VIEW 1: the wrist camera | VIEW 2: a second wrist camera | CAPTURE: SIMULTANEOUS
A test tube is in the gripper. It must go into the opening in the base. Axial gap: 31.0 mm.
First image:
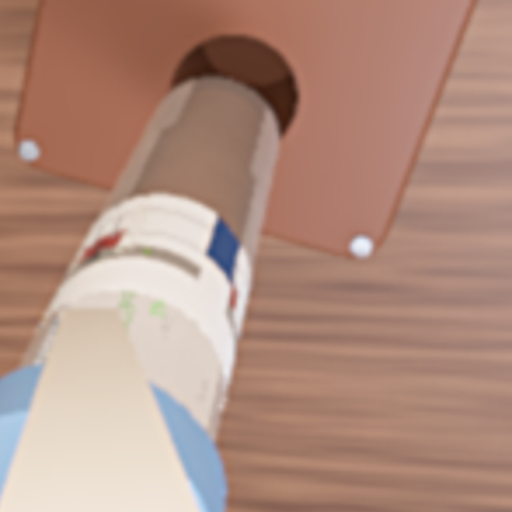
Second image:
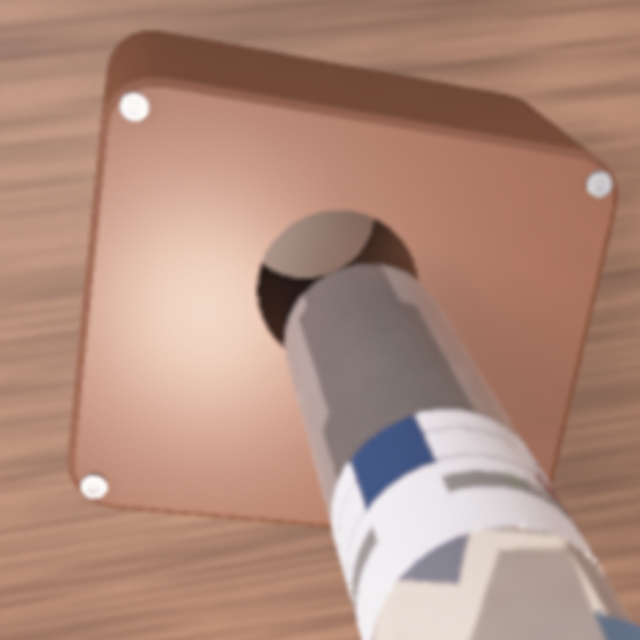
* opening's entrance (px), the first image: (233, 97)
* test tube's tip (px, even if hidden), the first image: (213, 138)
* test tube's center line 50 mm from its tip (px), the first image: (180, 229)
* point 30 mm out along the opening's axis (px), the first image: (219, 137)
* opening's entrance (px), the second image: (338, 290)
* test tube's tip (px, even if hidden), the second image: (366, 342)
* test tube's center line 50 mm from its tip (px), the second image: (415, 454)
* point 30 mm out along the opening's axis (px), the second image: (359, 340)
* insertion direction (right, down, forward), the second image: [-0.23, -0.41, 0.88]
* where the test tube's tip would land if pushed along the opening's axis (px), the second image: (344, 290)
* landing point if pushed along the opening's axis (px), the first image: (228, 96)
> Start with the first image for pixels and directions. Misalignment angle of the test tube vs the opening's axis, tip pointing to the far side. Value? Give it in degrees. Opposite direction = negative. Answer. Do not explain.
0
